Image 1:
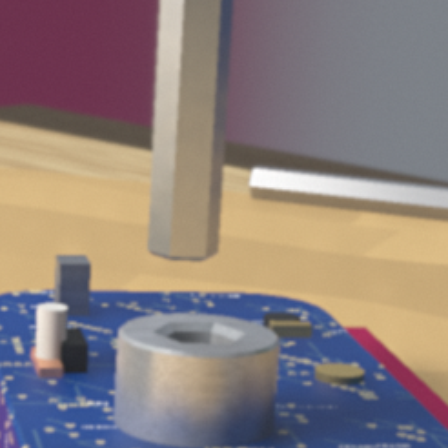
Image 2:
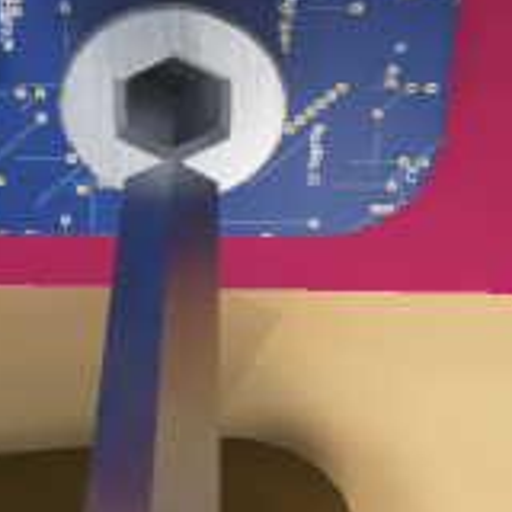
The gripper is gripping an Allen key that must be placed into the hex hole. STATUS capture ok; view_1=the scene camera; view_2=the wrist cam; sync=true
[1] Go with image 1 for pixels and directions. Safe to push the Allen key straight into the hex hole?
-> No. Turn the Allen key 2° anticlockwise, as seen from its rear end. Shift the Allen key 2.4 mm to the right and 0.5 mm away from the viewer. Then slide it straight in.
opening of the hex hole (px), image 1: (199, 332)
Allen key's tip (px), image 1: (182, 255)
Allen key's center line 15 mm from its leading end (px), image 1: (190, 122)
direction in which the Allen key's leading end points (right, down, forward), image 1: [-0.05, 0.98, 0.19]
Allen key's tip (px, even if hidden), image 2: (171, 199)
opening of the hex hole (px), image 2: (172, 108)
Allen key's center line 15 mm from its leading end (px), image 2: (163, 335)
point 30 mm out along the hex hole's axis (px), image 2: (163, 372)
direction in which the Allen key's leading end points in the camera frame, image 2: [0.07, -0.46, 0.89]
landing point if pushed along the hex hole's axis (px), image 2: (173, 134)
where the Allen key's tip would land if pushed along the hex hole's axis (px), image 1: (178, 332)
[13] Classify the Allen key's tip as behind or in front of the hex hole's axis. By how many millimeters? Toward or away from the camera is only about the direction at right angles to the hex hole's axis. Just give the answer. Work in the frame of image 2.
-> behind, 2.4 mm
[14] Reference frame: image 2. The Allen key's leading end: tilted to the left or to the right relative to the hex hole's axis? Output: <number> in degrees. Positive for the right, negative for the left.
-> 1
